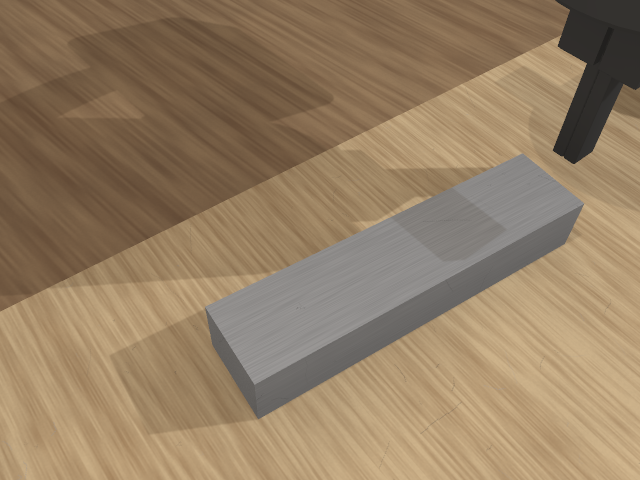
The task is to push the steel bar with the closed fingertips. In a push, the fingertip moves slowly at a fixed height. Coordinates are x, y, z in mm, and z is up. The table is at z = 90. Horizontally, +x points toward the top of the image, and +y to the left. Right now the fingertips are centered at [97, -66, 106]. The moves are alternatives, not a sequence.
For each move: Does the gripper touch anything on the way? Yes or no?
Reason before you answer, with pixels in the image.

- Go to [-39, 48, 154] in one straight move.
Path of the gripper's tip: [572, 151] to [282, 393]
Height above the table: 16 mm to 64 mm
After 21 mm, a finger hits the steel bar at [535, 164].
Answer: Yes

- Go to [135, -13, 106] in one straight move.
Path of the gripper's tip: [572, 151] to [436, 92]
Height above the table: 16 mm to 16 mm
Nothing is in the way.
Answer: No
